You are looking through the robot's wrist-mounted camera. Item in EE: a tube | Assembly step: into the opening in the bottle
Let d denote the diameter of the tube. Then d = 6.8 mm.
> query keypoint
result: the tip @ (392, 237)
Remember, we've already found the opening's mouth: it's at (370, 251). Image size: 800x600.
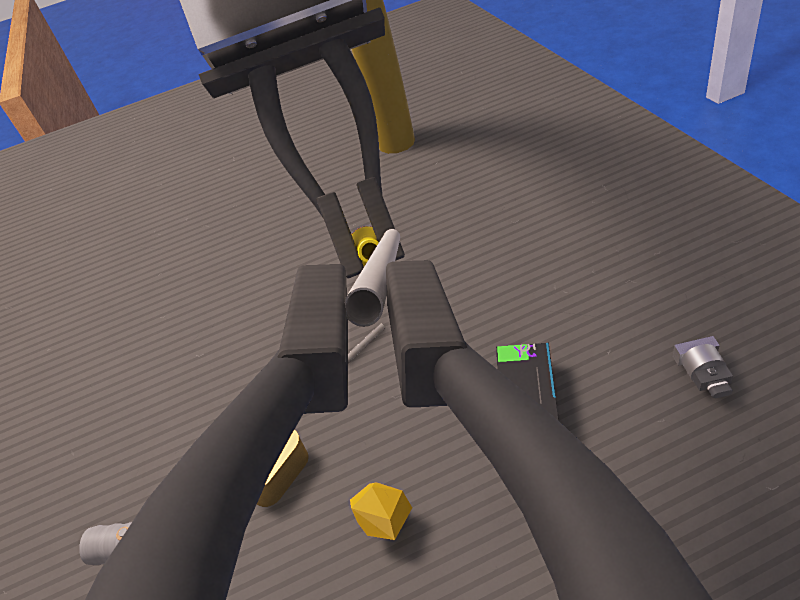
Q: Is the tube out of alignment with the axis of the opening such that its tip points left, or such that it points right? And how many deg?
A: right, 5°
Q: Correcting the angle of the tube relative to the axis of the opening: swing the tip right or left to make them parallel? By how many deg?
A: left, 5°
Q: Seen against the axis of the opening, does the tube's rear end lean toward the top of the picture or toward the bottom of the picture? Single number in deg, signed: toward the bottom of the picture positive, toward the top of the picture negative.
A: 3
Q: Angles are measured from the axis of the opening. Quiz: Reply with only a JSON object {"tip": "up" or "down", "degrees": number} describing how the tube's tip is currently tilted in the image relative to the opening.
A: {"tip": "up", "degrees": 3}
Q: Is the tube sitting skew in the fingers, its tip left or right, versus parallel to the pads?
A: right
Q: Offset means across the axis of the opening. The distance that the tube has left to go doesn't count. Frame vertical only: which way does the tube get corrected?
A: Toward the bottom
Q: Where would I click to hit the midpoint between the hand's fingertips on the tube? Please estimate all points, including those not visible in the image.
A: (366, 286)
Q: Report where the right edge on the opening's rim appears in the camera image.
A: (378, 251)
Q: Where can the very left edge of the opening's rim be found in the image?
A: (361, 251)
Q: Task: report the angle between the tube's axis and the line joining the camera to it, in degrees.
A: 4°
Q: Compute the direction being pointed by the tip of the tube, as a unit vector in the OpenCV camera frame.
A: [0.02, -0.17, 0.99]
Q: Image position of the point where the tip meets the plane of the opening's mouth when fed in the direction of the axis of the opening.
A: (391, 236)
